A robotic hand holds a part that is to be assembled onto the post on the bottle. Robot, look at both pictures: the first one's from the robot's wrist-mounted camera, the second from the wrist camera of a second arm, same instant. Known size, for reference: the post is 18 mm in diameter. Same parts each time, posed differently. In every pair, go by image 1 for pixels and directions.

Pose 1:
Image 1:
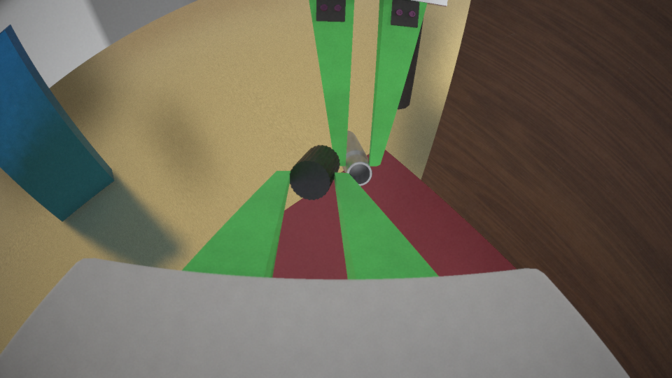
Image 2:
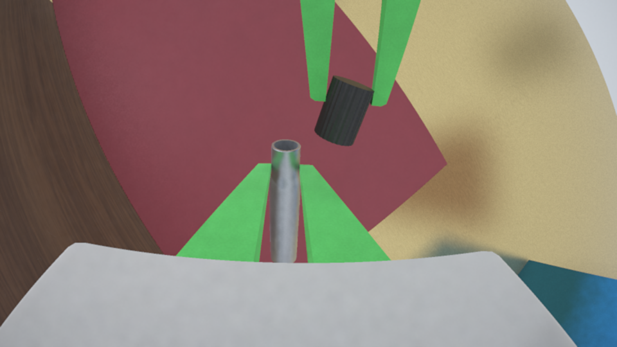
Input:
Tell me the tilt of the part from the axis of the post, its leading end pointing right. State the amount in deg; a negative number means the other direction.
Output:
14
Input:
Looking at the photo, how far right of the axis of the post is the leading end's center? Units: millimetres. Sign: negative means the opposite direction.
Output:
-22.2
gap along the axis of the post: 12.3 mm

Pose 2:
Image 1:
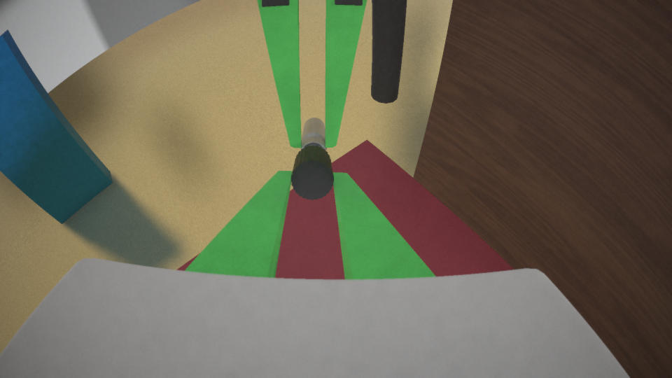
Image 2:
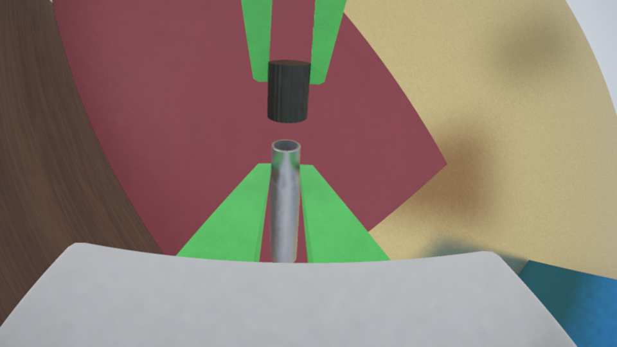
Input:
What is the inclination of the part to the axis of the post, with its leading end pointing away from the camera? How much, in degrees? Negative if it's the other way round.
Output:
0
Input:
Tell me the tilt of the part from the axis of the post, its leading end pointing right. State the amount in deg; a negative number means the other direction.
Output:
0
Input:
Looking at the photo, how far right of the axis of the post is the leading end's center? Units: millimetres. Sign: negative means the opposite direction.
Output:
0.0
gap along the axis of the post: 18.4 mm

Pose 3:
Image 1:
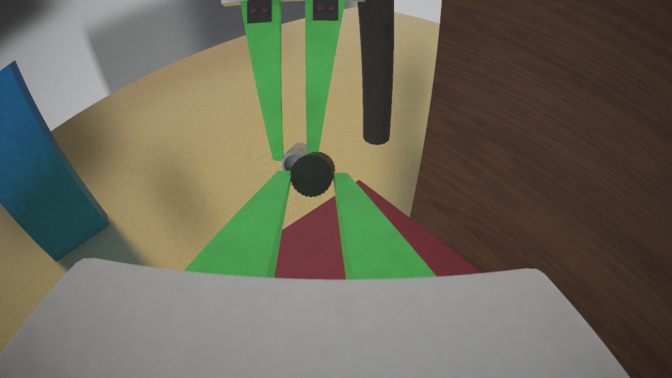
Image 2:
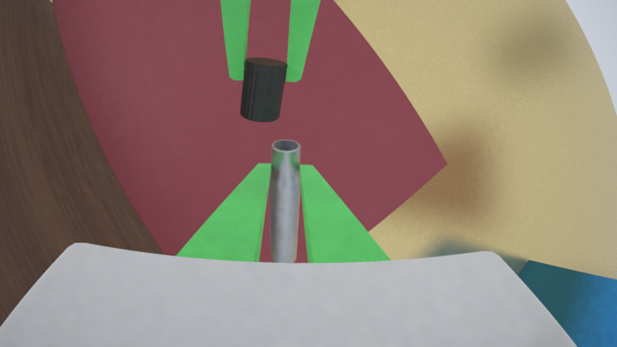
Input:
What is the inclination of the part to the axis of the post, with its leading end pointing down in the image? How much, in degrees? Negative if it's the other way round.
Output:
2
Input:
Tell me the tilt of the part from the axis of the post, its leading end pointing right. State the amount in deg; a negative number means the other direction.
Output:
7
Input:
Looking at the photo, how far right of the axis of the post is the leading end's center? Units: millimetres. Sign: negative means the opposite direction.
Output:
16.0
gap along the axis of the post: 18.9 mm

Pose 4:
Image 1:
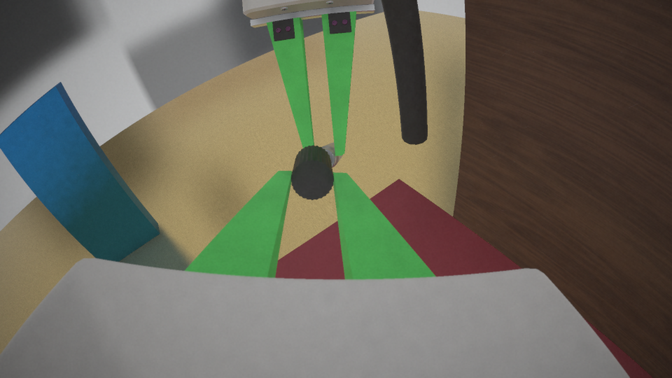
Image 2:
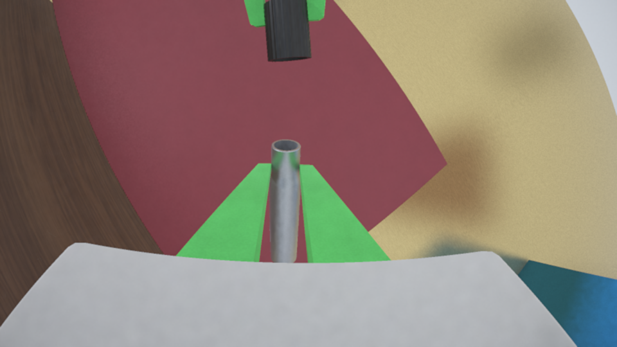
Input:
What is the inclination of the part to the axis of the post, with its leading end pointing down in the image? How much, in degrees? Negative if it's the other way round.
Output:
-12
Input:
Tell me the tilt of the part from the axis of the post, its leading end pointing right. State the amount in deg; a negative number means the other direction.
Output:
-8
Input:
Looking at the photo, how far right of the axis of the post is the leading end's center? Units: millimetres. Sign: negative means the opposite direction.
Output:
-0.2
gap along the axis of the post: 52.0 mm

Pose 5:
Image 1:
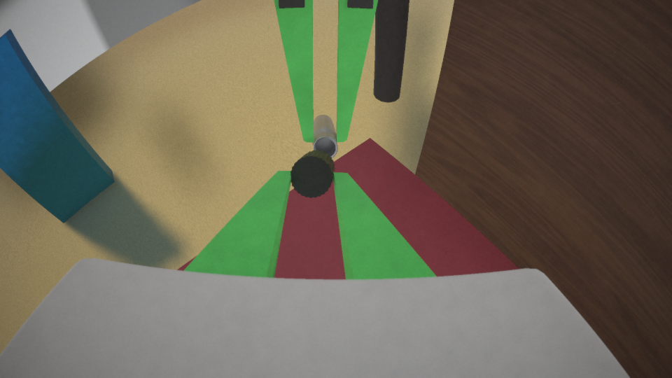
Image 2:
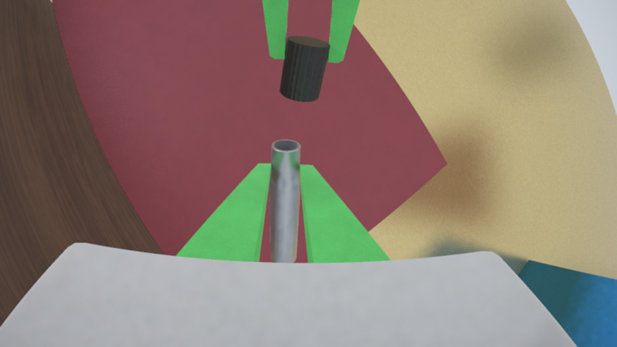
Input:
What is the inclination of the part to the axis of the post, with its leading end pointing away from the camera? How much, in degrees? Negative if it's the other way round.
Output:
10
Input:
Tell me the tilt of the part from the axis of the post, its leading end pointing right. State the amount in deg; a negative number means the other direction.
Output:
5
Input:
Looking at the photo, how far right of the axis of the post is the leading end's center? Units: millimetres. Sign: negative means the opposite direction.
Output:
-6.6
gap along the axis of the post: 31.4 mm
